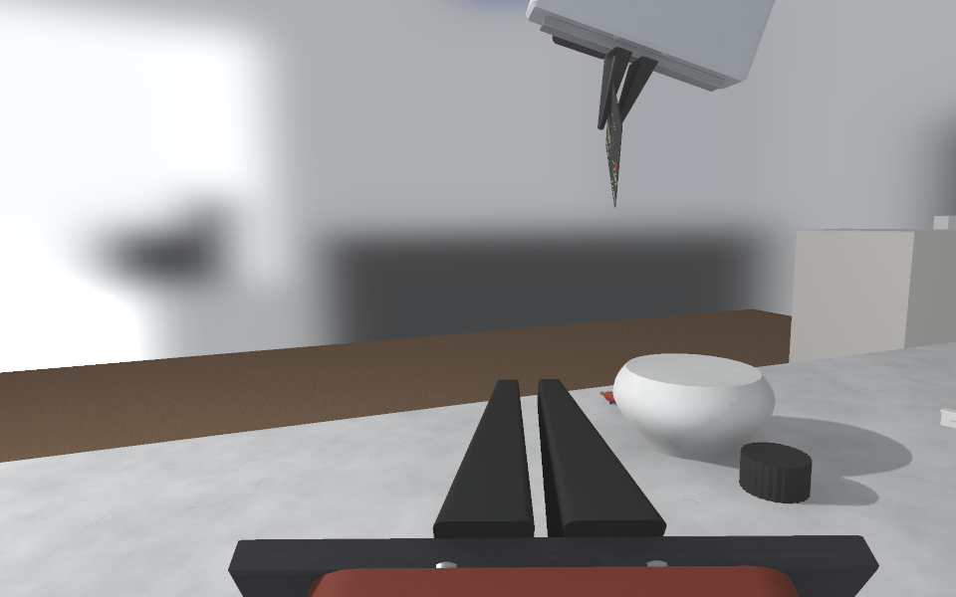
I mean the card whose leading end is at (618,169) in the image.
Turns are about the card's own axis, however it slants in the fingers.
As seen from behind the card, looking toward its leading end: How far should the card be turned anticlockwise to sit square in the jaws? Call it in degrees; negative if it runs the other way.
22
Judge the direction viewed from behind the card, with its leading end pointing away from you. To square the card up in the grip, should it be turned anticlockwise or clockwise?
anticlockwise
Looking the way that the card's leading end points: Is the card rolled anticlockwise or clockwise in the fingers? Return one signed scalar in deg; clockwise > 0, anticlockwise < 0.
22
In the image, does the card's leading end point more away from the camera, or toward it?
toward
